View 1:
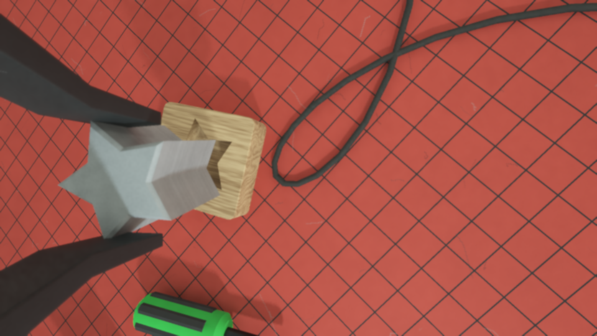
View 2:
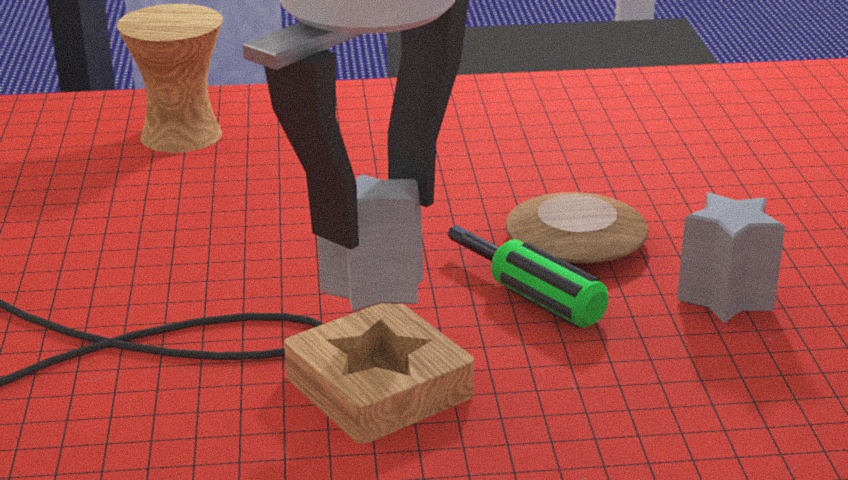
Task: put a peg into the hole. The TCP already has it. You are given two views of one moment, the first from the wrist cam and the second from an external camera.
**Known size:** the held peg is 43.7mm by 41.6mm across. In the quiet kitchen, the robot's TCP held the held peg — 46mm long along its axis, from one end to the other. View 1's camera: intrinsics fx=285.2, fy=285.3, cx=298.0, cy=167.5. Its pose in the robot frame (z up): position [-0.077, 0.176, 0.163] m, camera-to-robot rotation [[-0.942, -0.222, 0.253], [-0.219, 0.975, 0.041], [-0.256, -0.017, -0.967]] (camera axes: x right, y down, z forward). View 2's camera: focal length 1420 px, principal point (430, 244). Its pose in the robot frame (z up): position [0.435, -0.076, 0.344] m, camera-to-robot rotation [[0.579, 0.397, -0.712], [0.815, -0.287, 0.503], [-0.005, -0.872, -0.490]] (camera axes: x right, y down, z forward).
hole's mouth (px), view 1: (197, 158)
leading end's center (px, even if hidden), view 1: (183, 169)
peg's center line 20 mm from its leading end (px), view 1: (159, 174)
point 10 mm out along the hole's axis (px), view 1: (186, 157)
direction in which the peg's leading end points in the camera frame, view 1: [0.11, -0.11, 0.99]
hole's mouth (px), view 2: (378, 349)
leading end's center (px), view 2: (376, 294)
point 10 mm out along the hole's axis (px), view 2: (377, 329)
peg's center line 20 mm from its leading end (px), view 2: (374, 248)
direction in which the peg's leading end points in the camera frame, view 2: [0.03, 0.95, 0.32]
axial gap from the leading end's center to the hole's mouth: 21.5 mm
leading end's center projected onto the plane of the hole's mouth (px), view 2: (377, 337)
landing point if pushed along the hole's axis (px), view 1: (207, 169)
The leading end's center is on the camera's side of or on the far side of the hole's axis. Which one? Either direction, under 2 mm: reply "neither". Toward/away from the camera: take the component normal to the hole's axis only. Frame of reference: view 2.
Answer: far side
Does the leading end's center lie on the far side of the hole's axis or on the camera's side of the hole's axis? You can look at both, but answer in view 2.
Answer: far side
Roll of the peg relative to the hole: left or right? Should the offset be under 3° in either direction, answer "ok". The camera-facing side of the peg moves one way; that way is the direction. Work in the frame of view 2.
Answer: right
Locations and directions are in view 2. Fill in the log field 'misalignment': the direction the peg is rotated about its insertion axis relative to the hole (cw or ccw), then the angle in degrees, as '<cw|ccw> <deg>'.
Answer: ccw 15
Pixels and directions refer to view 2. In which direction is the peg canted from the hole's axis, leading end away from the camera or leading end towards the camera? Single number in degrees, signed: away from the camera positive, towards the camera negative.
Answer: -11
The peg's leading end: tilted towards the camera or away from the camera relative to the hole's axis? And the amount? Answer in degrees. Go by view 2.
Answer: 11° towards
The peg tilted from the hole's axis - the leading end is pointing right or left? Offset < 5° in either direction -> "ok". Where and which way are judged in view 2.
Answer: ok
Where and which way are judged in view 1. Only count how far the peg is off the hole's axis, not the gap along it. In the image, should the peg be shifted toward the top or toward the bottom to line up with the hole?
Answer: Toward the top
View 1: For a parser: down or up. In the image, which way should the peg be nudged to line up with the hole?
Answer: up
